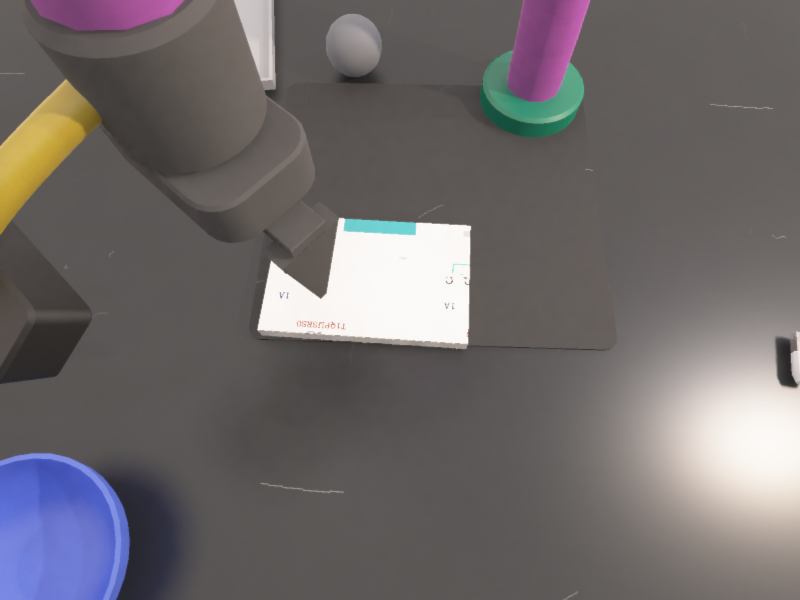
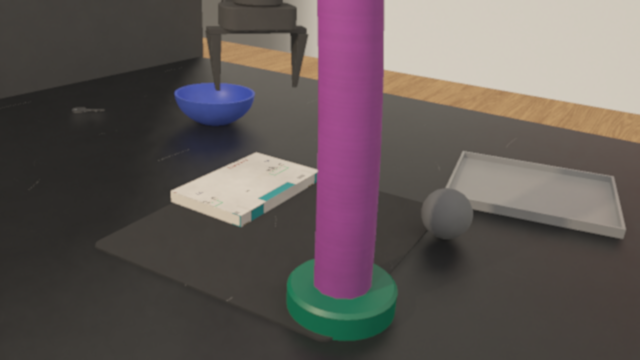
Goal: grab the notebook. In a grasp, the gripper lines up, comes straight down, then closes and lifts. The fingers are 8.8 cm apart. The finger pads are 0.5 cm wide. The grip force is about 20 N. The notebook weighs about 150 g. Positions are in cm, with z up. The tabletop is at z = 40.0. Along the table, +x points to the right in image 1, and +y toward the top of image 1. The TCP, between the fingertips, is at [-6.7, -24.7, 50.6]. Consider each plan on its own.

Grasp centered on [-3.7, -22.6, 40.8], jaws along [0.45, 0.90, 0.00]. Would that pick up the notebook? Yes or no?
No

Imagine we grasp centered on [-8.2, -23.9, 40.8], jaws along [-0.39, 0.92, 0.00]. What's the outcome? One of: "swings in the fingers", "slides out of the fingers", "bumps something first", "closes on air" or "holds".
slides out of the fingers

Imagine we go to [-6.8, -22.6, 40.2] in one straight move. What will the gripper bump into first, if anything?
The notebook
